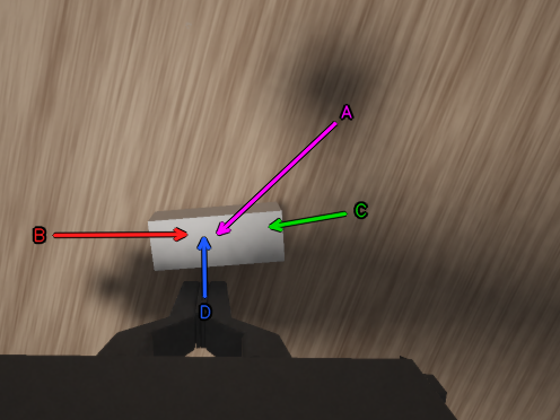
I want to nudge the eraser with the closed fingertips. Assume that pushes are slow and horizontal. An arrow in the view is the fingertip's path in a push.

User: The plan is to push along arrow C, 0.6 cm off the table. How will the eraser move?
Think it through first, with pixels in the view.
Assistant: The push goes from (345, 213) to (271, 226).
In the view, it goes mostly left.
The center of mass is at (217, 235).
The push's line passes through the center of mass.
Pushing left, through the center of mass, slides it with almost no turn.
Answer: It slides along with almost no turn.
